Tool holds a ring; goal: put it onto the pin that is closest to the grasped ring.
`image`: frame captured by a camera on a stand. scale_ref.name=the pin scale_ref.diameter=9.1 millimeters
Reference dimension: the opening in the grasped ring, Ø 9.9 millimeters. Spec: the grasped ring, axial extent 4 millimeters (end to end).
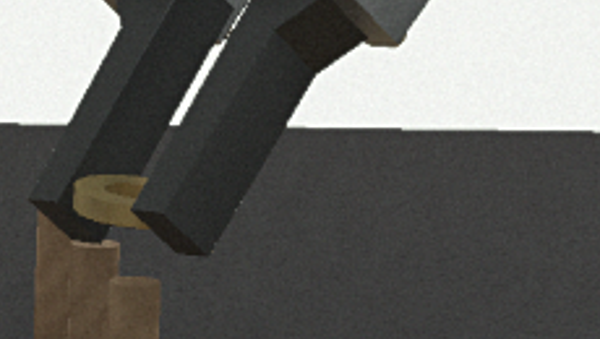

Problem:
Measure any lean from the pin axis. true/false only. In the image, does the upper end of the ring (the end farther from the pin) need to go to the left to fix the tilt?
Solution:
true
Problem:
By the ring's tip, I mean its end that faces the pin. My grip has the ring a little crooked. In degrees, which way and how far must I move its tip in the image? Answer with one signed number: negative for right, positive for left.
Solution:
-4°
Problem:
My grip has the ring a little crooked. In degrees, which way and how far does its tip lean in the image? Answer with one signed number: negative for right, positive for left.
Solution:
4°
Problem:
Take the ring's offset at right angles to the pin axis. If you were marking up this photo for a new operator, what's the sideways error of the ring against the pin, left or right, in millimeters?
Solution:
Left, 1 mm
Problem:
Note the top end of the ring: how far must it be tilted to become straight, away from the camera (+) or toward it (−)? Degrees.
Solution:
5°
